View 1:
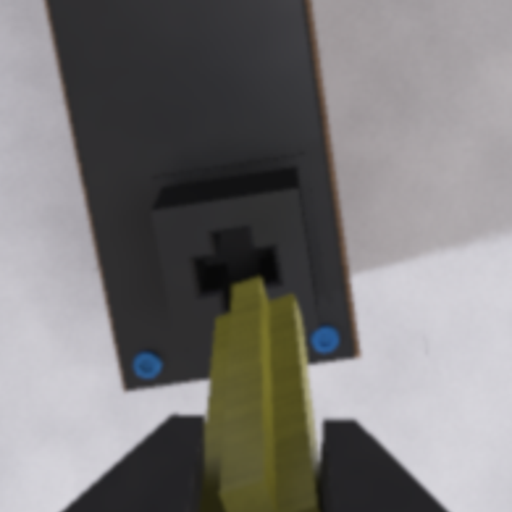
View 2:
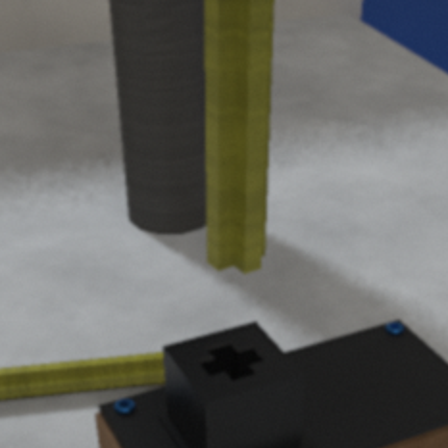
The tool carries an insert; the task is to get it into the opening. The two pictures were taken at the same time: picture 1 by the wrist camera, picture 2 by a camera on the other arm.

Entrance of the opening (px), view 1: (236, 271)
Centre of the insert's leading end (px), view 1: (258, 318)
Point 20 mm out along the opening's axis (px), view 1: (232, 302)
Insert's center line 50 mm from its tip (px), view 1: (260, 430)
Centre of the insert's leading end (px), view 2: (236, 259)
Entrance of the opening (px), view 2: (232, 359)
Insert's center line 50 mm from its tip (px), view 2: (239, 20)
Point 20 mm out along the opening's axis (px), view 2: (231, 287)
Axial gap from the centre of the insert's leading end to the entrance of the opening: 29.6 mm
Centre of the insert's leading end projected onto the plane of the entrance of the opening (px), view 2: (237, 370)
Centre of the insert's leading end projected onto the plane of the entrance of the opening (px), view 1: (261, 271)
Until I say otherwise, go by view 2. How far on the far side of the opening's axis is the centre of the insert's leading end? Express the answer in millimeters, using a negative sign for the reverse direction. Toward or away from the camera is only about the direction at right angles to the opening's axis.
-4.2
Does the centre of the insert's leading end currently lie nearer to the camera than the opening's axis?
Yes
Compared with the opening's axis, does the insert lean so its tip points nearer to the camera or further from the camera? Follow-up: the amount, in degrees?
Further, 1 deg
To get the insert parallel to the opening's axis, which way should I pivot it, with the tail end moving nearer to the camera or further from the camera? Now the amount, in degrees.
Further, 1 deg
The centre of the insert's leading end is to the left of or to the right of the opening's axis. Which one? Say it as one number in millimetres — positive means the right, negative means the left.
1.3
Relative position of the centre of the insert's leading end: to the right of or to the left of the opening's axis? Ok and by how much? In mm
Right, 1.3 mm
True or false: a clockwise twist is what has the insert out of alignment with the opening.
False
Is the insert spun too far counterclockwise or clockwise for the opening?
Counterclockwise
